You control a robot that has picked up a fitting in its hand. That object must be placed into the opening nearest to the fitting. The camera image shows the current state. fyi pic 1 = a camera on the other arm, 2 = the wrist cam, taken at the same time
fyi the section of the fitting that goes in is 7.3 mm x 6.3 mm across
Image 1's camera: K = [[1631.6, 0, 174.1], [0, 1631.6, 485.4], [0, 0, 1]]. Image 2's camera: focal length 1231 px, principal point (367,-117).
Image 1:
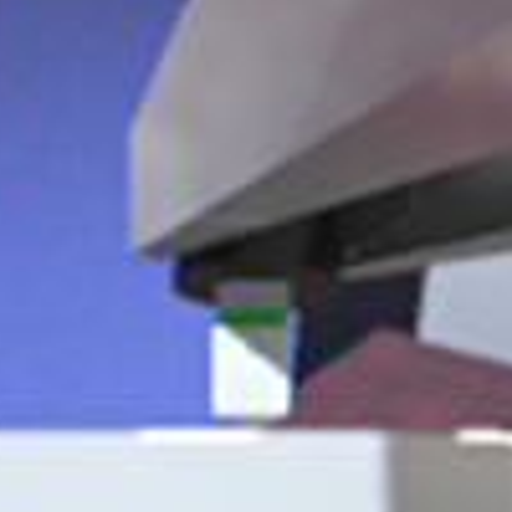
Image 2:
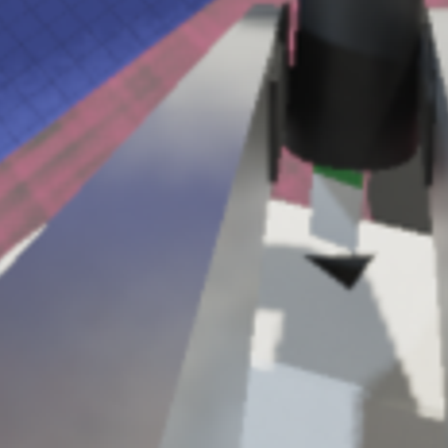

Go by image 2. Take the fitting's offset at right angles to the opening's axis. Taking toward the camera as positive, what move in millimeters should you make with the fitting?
-3 mm
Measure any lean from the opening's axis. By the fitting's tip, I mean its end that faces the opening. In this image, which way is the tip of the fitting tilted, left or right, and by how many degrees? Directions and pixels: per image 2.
Left, 2 degrees
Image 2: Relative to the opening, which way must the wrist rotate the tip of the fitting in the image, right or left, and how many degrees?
Right, 2 degrees
